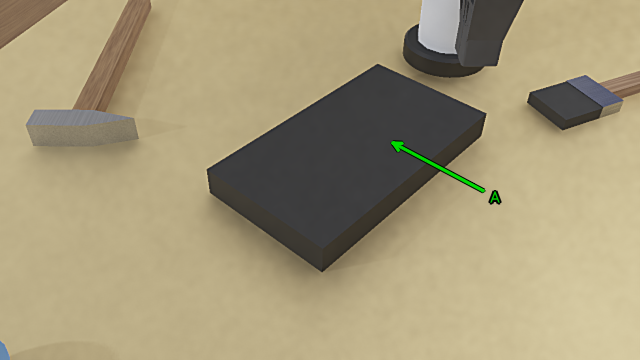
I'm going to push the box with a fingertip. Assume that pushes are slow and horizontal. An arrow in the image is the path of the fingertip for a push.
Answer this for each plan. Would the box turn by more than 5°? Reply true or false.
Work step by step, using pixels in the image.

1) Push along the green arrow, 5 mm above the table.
Center of mass: [354, 151]
Path: [483, 190] to [393, 143]
Looking along the push, its line passes 40 mm right of the center of mass.
Pushing on the right turns it counterclockwise.
Answer: true
